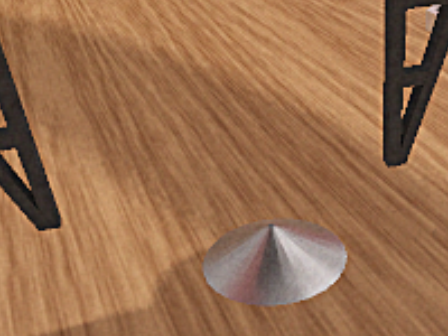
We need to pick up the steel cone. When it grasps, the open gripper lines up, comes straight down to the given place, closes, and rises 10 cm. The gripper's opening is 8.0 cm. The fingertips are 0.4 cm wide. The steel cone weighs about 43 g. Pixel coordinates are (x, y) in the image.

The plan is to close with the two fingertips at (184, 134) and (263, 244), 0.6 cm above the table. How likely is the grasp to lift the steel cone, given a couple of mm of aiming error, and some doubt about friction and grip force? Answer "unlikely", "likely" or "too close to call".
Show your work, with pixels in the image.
Way in: a finger hits the steel cone at (270, 230).
Answer: unlikely
